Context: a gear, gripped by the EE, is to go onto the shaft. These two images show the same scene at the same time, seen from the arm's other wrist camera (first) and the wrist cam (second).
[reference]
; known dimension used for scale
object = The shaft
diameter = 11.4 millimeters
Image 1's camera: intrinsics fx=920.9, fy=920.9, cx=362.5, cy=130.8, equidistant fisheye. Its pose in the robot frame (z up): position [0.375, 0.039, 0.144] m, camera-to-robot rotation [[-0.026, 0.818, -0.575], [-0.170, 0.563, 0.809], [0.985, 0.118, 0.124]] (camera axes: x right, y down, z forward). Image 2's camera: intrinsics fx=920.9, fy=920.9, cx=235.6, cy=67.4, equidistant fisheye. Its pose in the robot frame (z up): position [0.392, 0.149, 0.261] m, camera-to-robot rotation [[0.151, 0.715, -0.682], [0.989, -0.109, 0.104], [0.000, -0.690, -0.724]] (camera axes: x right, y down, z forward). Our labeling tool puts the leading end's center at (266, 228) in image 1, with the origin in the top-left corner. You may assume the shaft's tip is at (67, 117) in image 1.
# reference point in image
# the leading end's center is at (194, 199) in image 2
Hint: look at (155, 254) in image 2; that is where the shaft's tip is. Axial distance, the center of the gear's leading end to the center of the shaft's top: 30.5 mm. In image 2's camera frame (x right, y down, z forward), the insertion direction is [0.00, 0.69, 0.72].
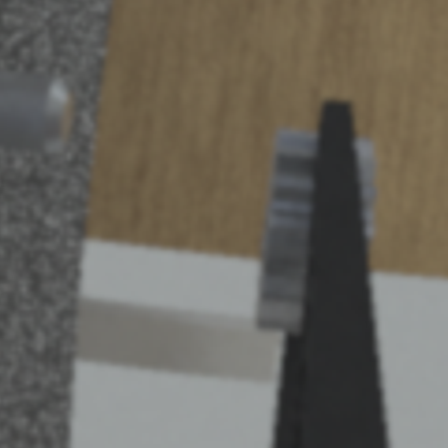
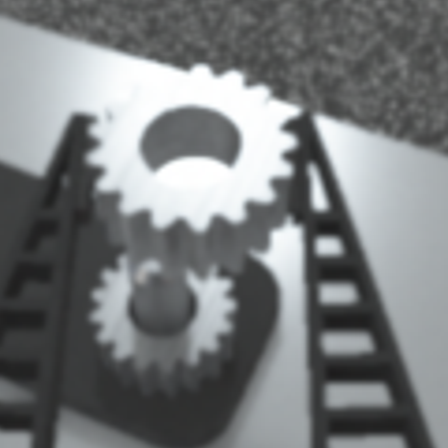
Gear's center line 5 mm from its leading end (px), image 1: (300, 232)
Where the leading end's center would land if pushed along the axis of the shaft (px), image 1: (57, 203)
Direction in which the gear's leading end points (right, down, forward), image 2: [0.00, 0.69, 0.72]
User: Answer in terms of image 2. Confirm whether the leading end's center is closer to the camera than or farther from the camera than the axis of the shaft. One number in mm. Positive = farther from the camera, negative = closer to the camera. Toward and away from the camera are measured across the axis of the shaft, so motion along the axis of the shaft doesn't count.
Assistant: -10.1
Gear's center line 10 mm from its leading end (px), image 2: (192, 158)
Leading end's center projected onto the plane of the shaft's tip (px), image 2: (200, 298)
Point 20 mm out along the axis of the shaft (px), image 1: (203, 133)
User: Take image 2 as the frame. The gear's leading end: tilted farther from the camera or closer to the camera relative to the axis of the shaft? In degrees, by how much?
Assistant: 0°
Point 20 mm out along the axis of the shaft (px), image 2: (147, 190)
